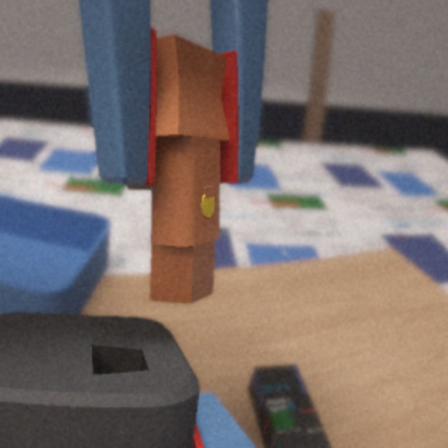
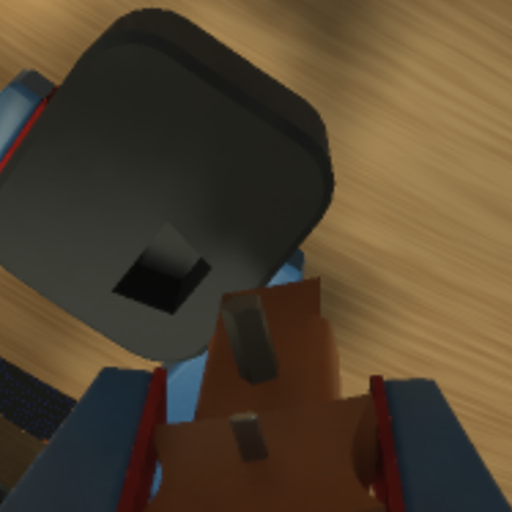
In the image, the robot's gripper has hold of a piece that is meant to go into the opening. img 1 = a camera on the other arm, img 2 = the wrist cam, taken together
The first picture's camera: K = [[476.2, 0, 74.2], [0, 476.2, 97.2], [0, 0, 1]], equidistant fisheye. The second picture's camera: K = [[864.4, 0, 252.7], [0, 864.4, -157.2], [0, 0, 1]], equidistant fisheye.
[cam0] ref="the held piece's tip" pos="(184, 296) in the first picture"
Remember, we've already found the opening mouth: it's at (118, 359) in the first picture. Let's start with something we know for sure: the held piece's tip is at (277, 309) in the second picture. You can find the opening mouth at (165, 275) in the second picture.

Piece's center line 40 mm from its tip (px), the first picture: (183, 52)
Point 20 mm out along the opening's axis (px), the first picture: (125, 227)
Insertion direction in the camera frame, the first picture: [-0.04, 0.99, -0.16]
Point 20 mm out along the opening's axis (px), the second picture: (140, 364)
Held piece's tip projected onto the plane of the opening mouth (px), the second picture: (277, 277)
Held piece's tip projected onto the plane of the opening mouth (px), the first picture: (181, 341)
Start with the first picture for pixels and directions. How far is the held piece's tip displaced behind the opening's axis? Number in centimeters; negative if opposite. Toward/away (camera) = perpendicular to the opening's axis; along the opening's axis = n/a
+0.94
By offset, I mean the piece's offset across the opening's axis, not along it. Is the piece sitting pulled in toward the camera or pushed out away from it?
Pushed out away from the camera, 9.4 mm.
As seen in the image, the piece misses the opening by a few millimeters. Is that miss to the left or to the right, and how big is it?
To the right, 9.5 mm
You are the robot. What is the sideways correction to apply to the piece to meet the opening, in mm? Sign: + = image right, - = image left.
-9.5 mm
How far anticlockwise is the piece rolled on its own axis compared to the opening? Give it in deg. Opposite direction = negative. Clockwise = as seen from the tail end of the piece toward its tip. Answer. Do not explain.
-42
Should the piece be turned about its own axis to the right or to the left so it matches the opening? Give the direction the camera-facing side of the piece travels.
Right
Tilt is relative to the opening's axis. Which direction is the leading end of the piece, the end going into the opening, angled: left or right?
right
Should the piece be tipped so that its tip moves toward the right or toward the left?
Its tip should move toward the left.
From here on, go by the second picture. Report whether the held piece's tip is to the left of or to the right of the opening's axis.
Right
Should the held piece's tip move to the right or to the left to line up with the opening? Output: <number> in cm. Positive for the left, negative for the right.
+1.32
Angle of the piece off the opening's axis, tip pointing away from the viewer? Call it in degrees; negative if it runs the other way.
+1
